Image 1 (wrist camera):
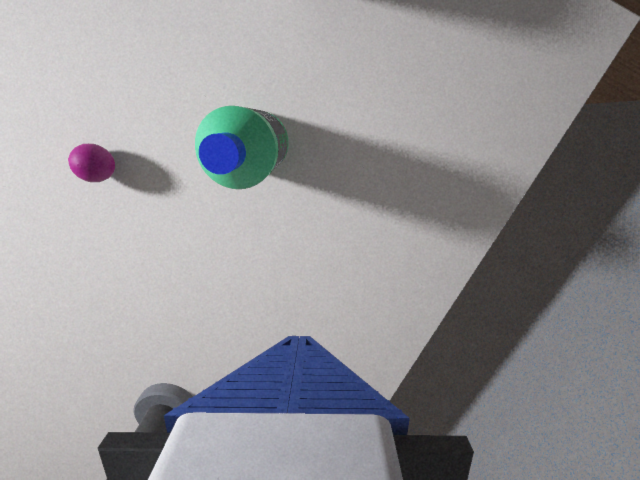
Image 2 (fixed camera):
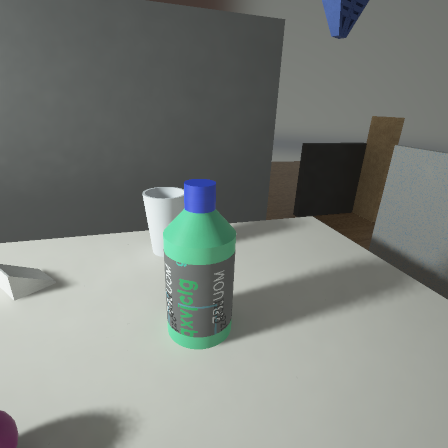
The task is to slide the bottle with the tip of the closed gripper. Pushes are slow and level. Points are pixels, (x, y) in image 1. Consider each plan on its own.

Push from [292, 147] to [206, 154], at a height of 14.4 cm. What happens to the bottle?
It starts to tip over.

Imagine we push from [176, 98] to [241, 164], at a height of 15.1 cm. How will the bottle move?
It starts to tip over.
